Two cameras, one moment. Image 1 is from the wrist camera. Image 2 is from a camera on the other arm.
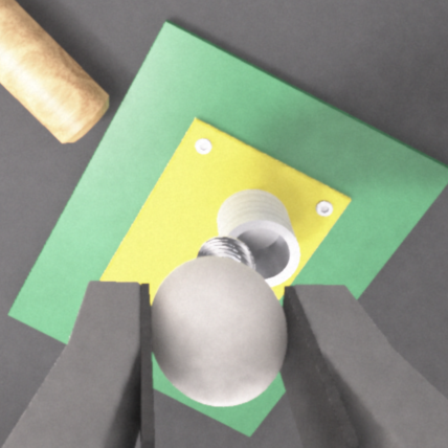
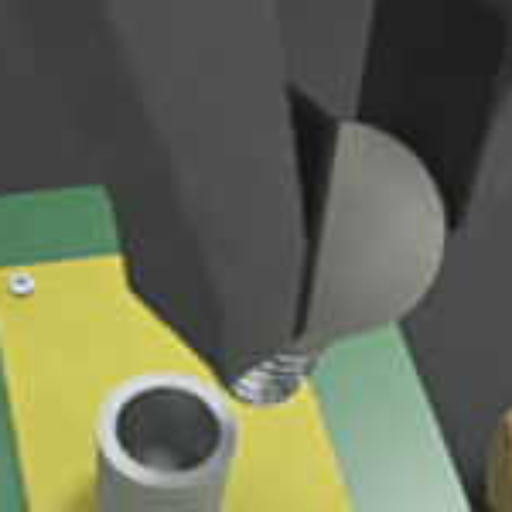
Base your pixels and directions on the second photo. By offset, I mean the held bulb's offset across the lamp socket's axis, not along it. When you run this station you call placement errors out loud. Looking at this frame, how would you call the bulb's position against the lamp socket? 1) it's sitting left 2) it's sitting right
2
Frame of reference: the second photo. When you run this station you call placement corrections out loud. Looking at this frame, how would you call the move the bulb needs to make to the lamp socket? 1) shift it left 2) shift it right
1
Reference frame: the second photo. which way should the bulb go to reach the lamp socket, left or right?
left
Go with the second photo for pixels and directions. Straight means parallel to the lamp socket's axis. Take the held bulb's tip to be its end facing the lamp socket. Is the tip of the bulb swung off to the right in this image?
No.
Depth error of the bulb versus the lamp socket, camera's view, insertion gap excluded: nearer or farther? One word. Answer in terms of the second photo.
farther
